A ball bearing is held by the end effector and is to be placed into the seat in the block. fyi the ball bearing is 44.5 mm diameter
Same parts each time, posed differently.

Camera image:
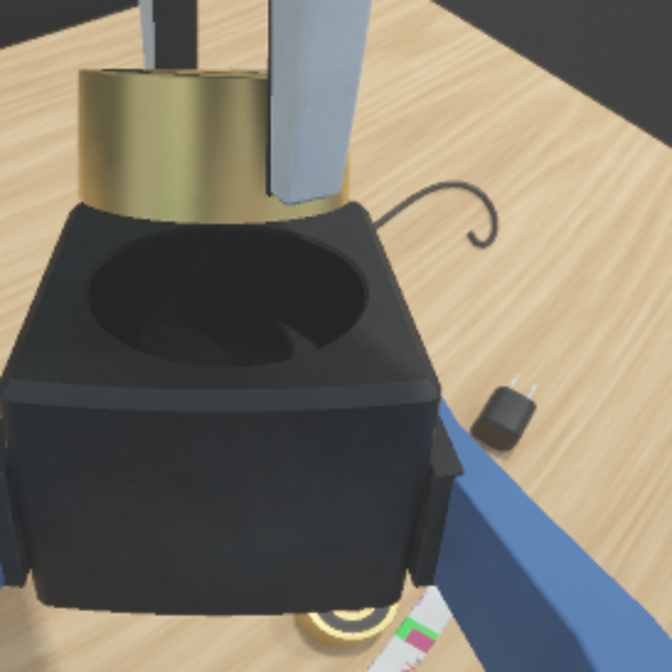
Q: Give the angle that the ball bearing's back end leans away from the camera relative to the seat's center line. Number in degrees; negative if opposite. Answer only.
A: 14.0

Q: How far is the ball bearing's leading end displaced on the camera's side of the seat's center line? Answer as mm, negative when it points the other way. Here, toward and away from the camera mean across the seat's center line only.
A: -5

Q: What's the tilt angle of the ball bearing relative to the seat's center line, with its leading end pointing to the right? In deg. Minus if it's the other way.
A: -0.7

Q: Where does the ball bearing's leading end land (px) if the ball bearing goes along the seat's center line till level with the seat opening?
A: (213, 270)

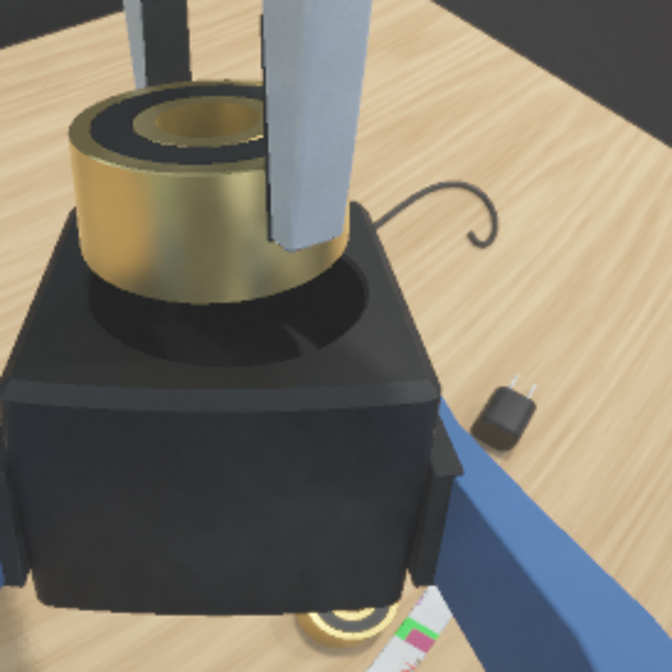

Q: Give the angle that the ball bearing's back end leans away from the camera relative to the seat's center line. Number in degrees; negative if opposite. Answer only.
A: -0.7

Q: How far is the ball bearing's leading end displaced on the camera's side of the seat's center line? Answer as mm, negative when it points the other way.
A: -5

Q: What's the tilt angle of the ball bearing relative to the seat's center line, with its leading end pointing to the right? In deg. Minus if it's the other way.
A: 2.7

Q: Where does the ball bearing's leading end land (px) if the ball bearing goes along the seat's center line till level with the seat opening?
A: (214, 271)

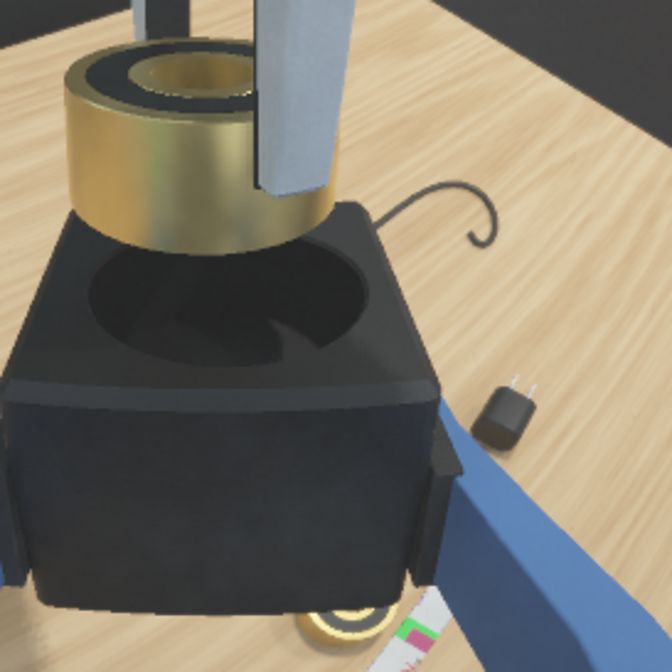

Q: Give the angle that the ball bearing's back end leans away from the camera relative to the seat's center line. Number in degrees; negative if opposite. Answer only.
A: -2.1

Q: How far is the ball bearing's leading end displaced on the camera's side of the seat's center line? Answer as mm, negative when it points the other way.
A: -8

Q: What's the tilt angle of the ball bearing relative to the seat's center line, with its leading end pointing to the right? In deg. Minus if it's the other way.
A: -0.8

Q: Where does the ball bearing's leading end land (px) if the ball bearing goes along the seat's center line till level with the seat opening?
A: (203, 263)

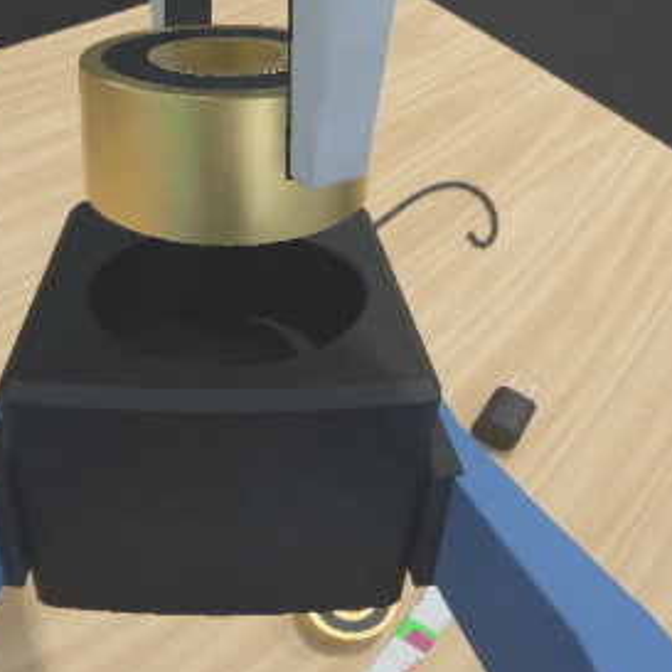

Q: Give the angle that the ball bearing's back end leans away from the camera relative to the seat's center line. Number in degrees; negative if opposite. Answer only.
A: 0.0

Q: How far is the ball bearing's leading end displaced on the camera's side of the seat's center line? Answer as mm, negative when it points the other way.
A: 0

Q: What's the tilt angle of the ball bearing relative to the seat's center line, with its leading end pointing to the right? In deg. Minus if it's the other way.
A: 0.0

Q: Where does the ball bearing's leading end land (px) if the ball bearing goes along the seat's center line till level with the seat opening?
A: (226, 285)

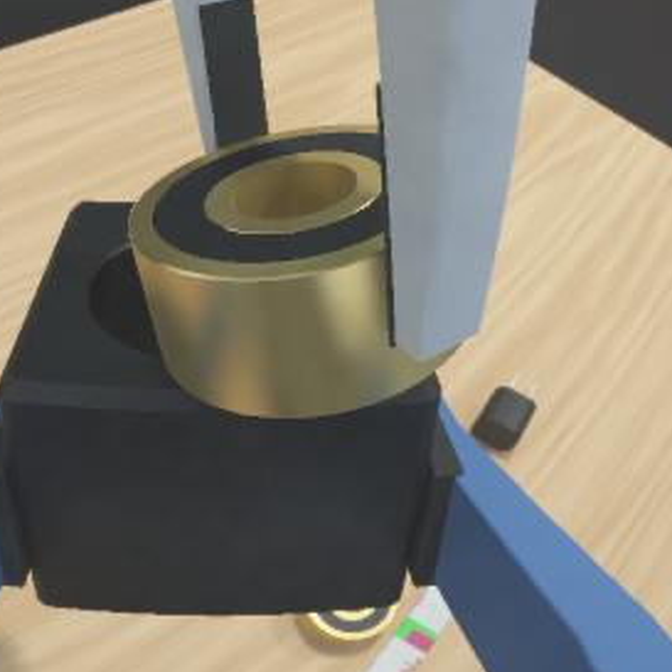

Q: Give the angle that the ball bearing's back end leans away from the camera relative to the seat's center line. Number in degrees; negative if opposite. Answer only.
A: -1.3

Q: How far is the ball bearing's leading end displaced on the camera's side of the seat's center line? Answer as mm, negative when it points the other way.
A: 19

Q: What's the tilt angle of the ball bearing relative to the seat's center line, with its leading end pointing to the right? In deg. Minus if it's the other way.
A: 10.9

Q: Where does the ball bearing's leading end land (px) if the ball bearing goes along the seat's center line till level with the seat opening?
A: (315, 349)

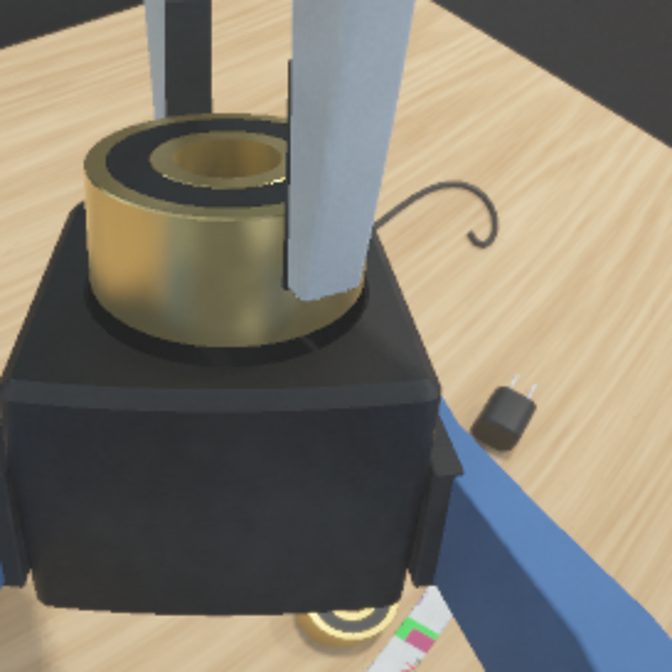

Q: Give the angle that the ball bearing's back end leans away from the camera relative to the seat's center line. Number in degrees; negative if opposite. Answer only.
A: 0.0

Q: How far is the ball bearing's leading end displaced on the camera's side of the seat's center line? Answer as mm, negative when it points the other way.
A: 0

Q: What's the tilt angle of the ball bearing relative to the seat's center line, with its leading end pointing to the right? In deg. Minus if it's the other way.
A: 0.0

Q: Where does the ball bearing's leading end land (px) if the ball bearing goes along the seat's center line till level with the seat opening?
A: (227, 285)

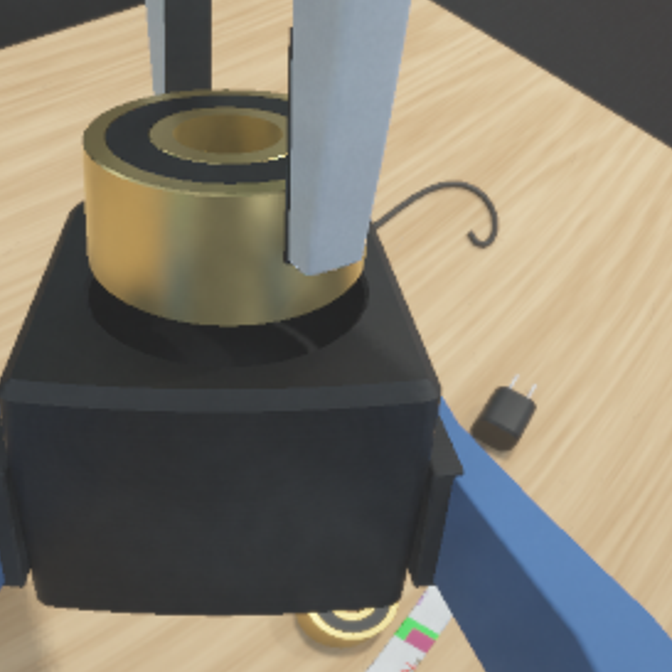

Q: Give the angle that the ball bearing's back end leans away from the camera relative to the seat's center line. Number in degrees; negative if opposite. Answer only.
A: -1.4

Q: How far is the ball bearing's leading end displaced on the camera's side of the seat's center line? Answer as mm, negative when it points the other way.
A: 0

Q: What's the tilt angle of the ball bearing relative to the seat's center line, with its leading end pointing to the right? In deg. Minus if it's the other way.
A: -0.5

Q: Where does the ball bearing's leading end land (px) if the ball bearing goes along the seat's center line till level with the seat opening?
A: (226, 284)

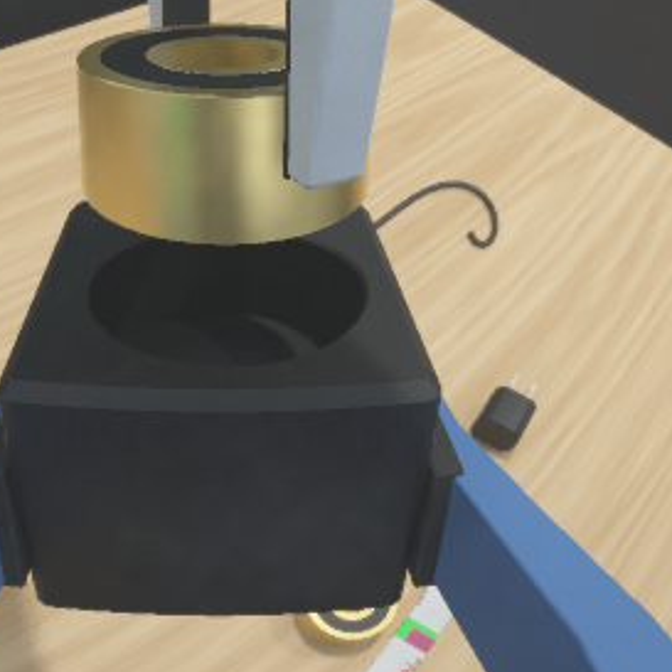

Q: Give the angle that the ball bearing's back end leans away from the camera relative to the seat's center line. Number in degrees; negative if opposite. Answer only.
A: 0.1

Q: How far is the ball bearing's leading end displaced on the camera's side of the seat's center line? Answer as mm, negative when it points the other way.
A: 0

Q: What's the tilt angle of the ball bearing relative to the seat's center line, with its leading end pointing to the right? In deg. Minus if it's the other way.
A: 0.0

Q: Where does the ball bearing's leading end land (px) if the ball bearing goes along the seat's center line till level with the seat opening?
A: (225, 285)
